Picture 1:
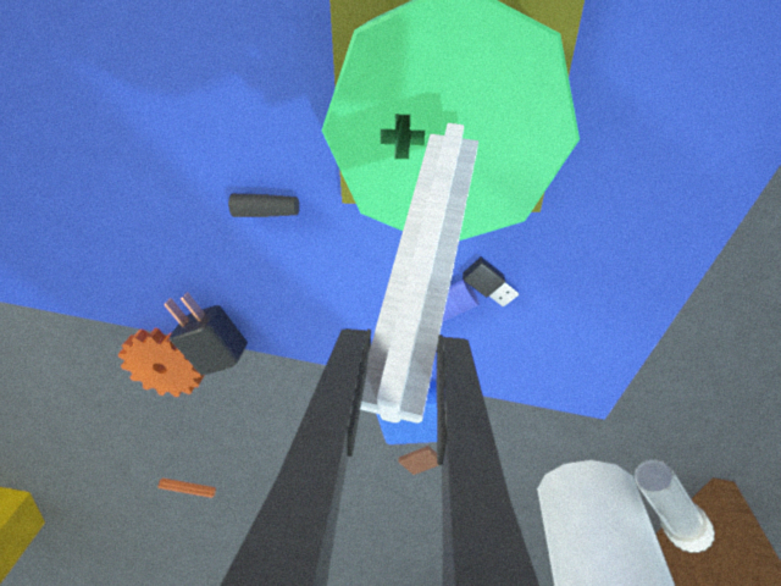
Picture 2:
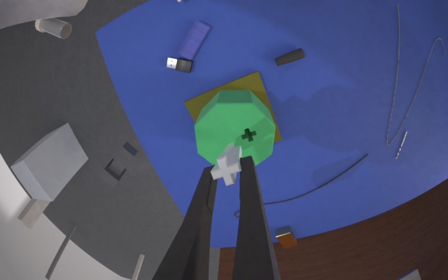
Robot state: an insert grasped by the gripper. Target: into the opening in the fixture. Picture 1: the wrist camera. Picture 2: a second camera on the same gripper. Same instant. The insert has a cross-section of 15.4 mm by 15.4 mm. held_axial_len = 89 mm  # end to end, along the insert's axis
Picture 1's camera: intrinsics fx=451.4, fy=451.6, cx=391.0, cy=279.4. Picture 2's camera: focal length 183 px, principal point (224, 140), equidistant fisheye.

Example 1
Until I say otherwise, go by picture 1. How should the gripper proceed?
Swing the insert's rear end 7° to the right and 26° nearer to the camera, pivoting on its leading end. Twist it 2° anticlockwise, as seen from its rear end. Move the insert 17.6 mm to the left and 4.0 mm further from the camera. Then slide it straight in.
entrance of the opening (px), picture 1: (402, 137)
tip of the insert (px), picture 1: (454, 141)
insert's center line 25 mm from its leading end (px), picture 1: (439, 200)
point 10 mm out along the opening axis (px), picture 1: (400, 146)
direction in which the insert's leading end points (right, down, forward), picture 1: [0.24, -0.84, 0.48]
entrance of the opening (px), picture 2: (248, 135)
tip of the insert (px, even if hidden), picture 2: (233, 150)
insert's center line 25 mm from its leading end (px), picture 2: (232, 153)
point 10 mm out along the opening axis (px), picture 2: (249, 140)
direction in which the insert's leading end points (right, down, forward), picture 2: [0.10, -0.07, 0.99]
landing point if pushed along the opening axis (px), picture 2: (234, 143)
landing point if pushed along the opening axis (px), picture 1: (453, 129)

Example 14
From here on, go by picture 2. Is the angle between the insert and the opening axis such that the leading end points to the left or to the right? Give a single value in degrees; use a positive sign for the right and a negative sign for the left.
0
